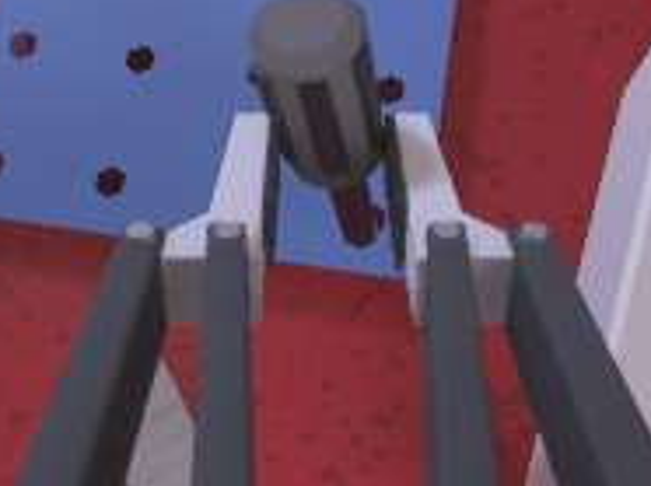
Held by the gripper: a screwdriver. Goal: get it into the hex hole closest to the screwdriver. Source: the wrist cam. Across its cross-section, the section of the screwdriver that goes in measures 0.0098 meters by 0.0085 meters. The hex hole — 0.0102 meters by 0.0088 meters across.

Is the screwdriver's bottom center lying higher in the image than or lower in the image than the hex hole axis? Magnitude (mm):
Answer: Lower, 8.6 mm

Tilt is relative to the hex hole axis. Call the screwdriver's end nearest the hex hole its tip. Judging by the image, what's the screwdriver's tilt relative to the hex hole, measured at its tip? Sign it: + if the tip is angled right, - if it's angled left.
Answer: 5°

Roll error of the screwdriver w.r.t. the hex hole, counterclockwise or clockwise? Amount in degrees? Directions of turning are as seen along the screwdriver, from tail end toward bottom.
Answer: Counterclockwise, 9 degrees

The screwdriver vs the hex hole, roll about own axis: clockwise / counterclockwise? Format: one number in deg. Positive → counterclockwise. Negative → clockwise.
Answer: +9

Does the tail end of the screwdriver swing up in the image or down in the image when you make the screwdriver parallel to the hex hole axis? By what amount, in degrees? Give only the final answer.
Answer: Down, 17 degrees

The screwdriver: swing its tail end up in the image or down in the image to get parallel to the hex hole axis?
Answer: Down

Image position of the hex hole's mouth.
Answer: (369, 218)

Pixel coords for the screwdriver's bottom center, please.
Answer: (361, 233)

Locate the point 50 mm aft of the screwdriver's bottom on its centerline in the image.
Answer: (330, 124)

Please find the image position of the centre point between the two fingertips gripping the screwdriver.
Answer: (331, 142)

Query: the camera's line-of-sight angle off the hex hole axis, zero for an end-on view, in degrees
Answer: 13 degrees

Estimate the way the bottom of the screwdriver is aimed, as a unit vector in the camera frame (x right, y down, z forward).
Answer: [0.17, 0.57, 0.80]

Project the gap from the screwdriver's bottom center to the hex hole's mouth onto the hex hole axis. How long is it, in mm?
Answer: Can't tell exactly when looking along the axis: roughly 8 to 35 mm. A look from the side would settle it.

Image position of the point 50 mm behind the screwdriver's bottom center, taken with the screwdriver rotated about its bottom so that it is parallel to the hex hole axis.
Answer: (349, 185)

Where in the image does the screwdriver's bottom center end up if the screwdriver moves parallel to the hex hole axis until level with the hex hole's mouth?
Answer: (364, 248)
